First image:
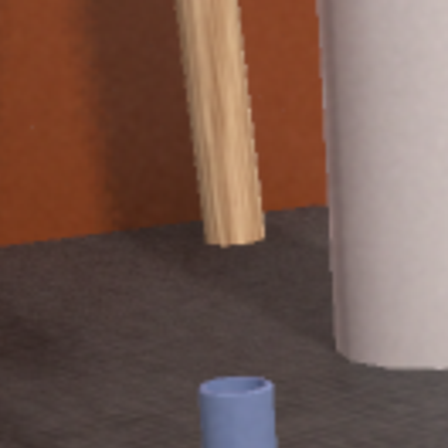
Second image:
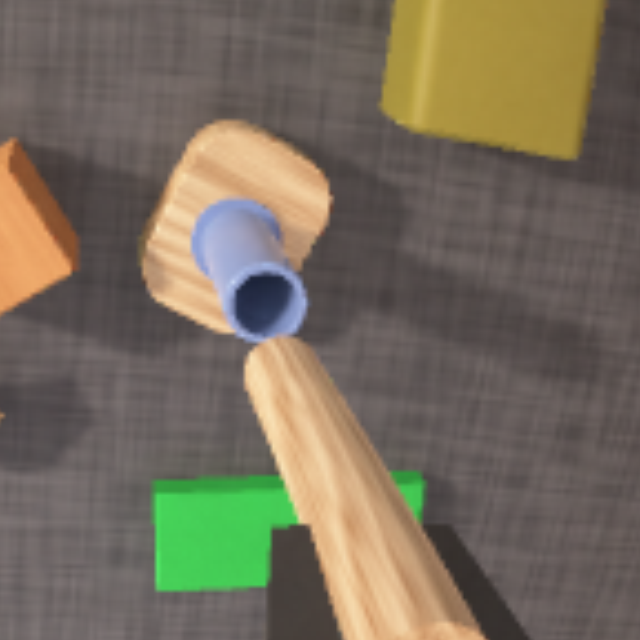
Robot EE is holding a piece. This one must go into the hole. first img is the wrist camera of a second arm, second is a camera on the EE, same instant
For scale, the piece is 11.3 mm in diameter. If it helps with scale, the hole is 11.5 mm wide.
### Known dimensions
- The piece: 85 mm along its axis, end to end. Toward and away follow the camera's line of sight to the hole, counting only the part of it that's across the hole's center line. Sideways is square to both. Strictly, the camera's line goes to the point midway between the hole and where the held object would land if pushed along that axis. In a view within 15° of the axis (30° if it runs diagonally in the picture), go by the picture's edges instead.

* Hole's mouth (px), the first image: [235, 385]
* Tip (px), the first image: [235, 238]
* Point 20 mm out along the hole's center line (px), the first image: [228, 287]
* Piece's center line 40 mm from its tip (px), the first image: [209, 29]
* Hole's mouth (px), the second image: [266, 304]
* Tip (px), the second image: [281, 373]
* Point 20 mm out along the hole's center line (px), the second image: [284, 344]
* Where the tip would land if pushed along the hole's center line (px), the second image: [255, 310]
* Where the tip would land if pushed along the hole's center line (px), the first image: [245, 385]

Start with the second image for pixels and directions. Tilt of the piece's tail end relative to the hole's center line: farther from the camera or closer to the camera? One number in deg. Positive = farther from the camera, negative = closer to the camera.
-4

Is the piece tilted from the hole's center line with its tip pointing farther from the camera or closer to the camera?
Farther

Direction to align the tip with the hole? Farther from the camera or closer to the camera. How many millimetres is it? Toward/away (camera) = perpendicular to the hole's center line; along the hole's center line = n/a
Closer, 0.1 mm

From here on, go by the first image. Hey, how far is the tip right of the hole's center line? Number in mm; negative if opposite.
+1.9

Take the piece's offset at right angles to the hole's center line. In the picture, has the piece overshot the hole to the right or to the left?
It has overshot to the right.
